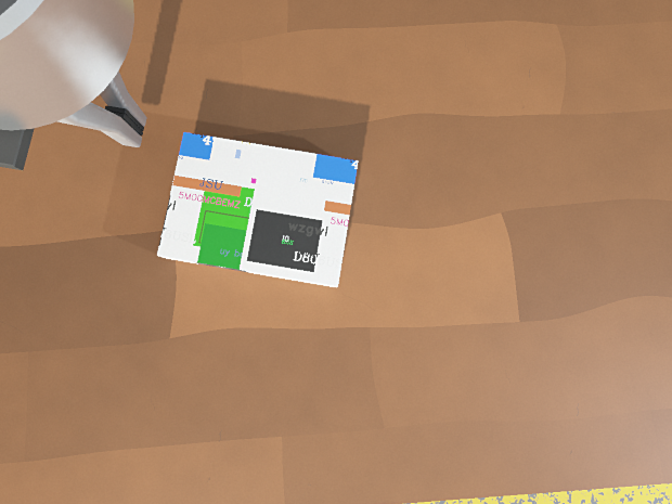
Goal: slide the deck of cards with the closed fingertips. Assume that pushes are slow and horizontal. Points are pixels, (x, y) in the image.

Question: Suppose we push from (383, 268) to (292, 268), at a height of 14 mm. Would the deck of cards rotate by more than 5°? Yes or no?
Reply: Yes
